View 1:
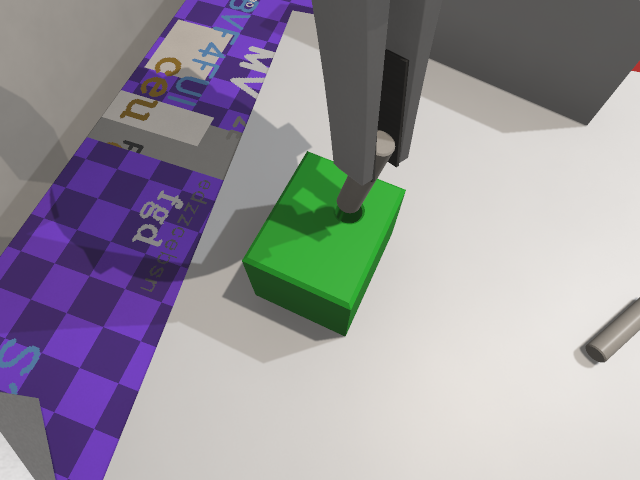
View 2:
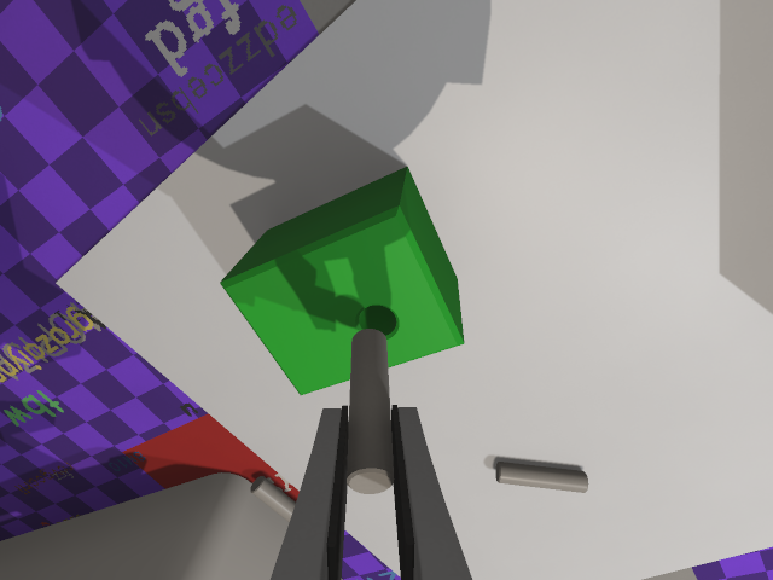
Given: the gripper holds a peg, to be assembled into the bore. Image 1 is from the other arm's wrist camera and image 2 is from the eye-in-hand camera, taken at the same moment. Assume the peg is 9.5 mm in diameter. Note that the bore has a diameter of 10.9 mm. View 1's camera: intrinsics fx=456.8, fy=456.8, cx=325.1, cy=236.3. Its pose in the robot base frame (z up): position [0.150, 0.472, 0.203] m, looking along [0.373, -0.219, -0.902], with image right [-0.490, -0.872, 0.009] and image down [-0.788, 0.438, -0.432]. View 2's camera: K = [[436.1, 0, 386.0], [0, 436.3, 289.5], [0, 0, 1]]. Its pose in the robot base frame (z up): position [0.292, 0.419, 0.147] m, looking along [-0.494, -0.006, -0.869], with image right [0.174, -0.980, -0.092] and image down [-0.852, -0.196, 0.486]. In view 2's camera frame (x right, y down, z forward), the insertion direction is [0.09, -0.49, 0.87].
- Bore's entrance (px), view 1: [349, 210]
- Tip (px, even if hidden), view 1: [348, 202]
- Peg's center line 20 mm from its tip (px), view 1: [362, 176]
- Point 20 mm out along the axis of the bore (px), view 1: [352, 183]
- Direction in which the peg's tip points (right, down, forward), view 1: [-0.20, 0.39, 0.90]
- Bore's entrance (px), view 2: [377, 322]
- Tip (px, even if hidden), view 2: [369, 340]
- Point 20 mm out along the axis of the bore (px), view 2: [368, 367]
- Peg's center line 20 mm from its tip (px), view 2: [369, 400]
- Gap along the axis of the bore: 0.008 m
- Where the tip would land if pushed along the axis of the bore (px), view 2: [372, 323]
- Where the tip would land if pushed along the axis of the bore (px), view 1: [347, 212]
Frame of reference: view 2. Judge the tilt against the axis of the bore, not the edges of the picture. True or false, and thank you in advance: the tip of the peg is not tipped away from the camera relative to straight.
True
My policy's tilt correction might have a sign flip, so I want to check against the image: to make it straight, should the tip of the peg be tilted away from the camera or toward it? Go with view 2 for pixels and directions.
The tip should be tilted away from the camera.
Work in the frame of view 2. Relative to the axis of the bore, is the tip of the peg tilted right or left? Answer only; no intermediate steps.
Left
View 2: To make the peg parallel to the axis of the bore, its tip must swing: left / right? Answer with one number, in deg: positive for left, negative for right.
-9
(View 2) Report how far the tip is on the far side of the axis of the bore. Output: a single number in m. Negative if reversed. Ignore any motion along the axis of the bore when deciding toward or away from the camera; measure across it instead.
+0.001
